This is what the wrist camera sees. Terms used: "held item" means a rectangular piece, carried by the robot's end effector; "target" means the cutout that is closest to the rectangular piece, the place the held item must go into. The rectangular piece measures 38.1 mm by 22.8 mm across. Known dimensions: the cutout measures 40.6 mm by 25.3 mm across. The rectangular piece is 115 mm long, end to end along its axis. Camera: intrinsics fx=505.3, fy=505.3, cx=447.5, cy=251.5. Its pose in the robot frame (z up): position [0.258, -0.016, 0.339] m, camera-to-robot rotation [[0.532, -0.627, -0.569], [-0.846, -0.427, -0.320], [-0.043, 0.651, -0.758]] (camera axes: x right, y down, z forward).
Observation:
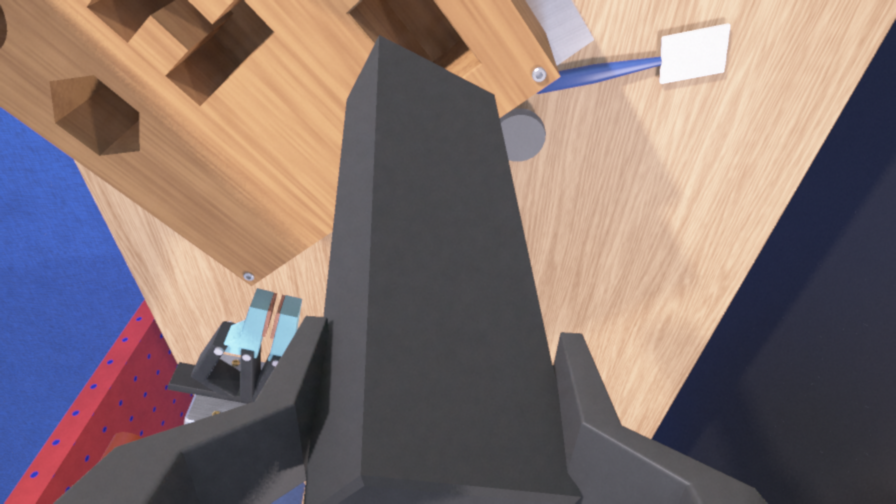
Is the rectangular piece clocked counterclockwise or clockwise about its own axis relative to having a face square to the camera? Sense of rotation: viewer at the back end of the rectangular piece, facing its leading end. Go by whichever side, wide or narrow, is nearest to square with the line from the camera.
clockwise
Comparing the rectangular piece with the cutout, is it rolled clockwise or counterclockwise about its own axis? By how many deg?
counterclockwise, 20.7°
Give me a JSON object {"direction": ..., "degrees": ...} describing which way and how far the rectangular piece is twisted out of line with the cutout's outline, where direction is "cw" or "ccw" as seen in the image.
{"direction": "ccw", "degrees": 20.7}
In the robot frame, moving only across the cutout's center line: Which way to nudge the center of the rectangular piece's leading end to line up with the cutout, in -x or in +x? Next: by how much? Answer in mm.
+x, 2.2 mm
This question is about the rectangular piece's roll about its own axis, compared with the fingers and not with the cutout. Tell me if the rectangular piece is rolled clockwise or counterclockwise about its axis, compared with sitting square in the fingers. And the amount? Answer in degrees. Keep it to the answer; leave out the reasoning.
clockwise, 28.8°
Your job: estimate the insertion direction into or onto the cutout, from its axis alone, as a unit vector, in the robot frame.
[0.00, 0.00, -1.00]
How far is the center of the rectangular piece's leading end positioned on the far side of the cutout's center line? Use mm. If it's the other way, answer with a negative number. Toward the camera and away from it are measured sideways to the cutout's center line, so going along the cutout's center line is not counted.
4.0
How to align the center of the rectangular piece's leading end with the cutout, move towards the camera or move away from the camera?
towards
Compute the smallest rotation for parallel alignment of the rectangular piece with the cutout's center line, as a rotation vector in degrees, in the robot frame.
[-11, 5, 0]
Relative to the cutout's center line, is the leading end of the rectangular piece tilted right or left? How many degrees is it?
left, 8.5°
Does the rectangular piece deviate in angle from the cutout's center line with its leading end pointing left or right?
left
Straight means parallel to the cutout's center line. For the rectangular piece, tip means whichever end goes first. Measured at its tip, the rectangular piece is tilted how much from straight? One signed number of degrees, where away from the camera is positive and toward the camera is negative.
-8.1°
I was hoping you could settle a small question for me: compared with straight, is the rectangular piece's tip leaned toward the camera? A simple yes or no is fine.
Yes
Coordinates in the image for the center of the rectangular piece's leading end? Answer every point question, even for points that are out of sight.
[420, 94]
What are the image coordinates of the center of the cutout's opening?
[416, 39]
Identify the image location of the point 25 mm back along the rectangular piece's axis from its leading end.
[423, 148]
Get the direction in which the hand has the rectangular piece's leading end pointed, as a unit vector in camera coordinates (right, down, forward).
[-0.07, -0.77, 0.63]
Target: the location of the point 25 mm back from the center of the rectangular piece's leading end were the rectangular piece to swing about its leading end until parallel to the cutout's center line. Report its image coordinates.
[413, 134]
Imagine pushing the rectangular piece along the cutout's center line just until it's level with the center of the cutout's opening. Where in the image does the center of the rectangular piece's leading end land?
[428, 55]
